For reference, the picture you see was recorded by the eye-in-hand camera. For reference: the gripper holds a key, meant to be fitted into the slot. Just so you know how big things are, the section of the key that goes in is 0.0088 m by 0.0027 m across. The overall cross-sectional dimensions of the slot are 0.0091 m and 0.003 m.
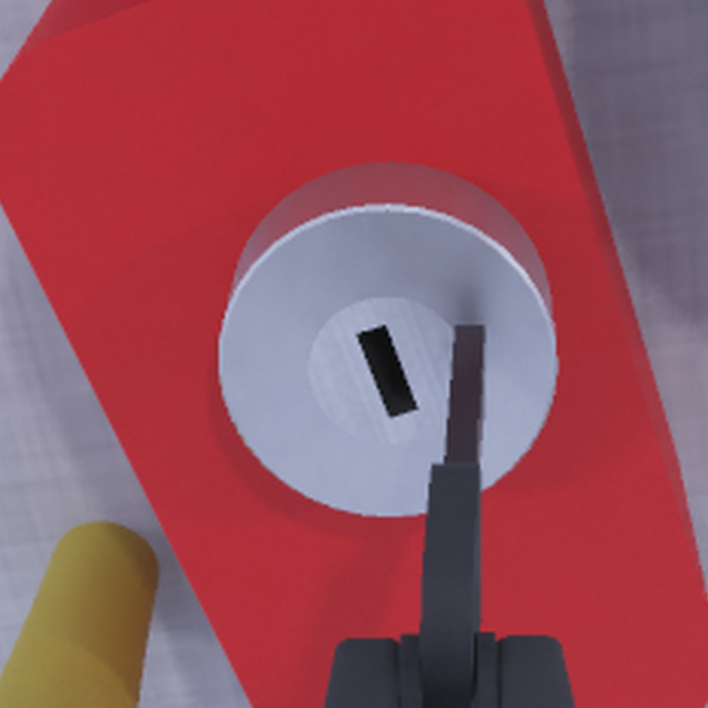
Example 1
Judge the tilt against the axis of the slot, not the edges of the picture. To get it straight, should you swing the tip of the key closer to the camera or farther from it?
farther

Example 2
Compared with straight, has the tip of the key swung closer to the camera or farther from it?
closer

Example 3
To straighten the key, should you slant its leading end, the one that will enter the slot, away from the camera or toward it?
away

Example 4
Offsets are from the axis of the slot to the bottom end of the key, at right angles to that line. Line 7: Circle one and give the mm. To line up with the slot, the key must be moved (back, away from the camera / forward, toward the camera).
Back, away from the camera, 3 mm

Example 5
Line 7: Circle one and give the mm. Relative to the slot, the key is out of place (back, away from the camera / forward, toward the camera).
Forward, toward the camera, 3 mm

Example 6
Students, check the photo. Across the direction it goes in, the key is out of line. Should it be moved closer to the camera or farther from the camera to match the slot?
Farther

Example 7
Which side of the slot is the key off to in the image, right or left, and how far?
Right, 8 mm

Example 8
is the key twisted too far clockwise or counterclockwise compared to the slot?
clockwise

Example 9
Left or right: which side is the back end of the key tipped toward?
Left

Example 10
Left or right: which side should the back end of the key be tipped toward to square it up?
Right
